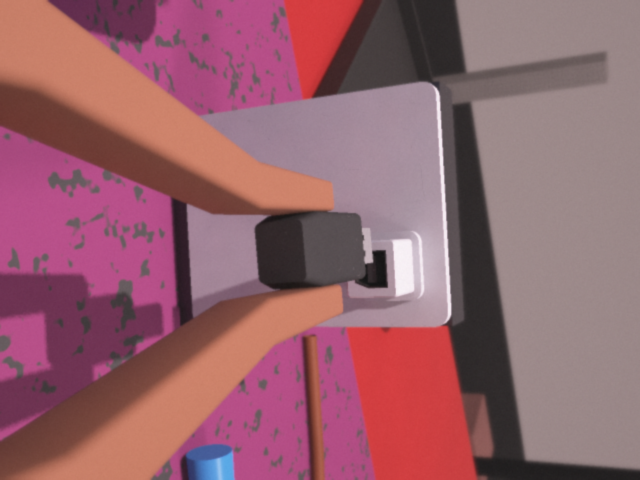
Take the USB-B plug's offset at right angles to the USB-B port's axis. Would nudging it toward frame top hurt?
Yes
